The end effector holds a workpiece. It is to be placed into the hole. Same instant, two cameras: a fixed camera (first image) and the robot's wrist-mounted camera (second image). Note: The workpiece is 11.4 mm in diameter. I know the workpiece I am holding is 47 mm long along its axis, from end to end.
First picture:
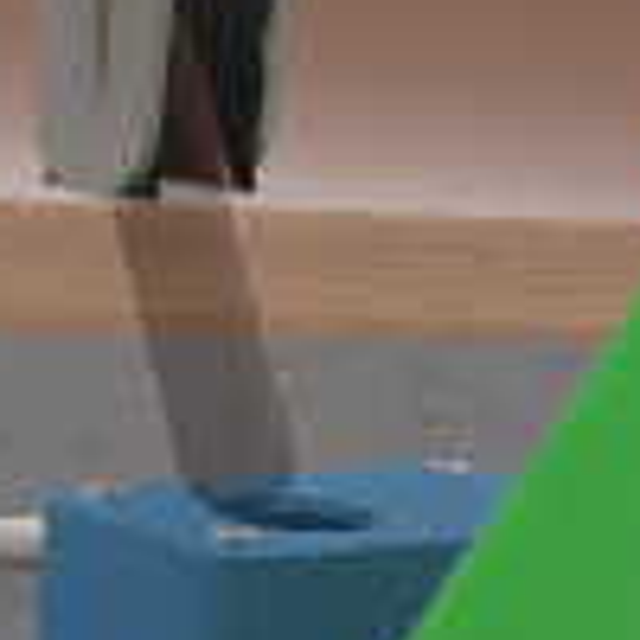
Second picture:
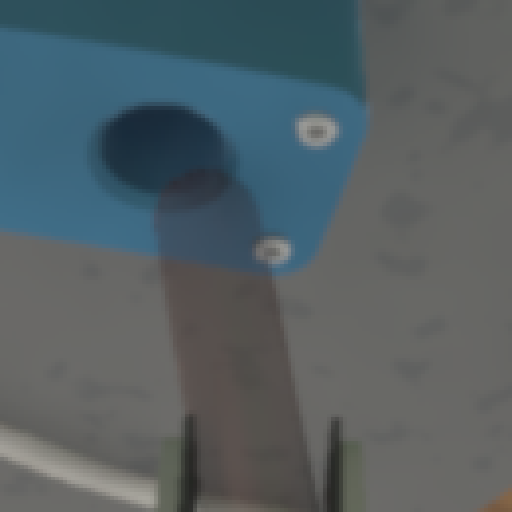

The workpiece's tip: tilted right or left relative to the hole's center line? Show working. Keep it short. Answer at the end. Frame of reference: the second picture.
Tip at (198, 178)
30 mm back along its center line: (245, 431)
If it were straight, that would be at (182, 401)
The difference has a component of 67.9 px right
At about 10.24 px/mm, that's 67.9 / 10.24 = 6.6 mm
Its back end leans asin(6.6 / 30) = 13° that way, so its tip points left
So: Left
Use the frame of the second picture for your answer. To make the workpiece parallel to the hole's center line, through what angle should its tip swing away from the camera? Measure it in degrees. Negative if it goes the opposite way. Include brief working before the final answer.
If it were straight, the workpiece would be seen about 45° from end-on
It's seen about 59° from end-on
Its back end leans 59 - 45 = 14° away from the camera, so its tip points toward the camera
So: 14
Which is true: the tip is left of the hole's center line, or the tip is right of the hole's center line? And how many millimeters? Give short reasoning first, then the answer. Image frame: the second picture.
Tip at (198, 178), hole at (162, 159)
Gap along the axis ≈ 0.5 mm
Pushed straight in, it lands at (198, 175)
Its miss has a component of 37.7 px right
Scale that way ≈ 9.12 px/mm
Offset = 37.7 / 9.12 = 4.1 mm
So: Right, 4.1 mm
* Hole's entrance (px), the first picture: (294, 513)
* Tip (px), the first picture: (249, 508)
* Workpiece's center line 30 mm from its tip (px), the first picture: (174, 203)
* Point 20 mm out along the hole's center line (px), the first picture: (311, 306)
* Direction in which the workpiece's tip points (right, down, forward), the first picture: [0.23, 0.95, 0.21]
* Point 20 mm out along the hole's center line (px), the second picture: (148, 299)
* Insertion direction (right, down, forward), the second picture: [0.05, -0.81, 0.58]
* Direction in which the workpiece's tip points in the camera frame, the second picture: [-0.16, -0.92, 0.37]
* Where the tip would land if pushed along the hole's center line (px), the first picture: (249, 513)
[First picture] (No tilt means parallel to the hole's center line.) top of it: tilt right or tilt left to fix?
right
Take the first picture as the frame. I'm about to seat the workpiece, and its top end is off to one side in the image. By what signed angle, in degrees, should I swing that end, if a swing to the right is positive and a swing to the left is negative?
18°
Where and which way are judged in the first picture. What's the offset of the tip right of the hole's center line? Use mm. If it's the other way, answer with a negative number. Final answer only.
-4.2
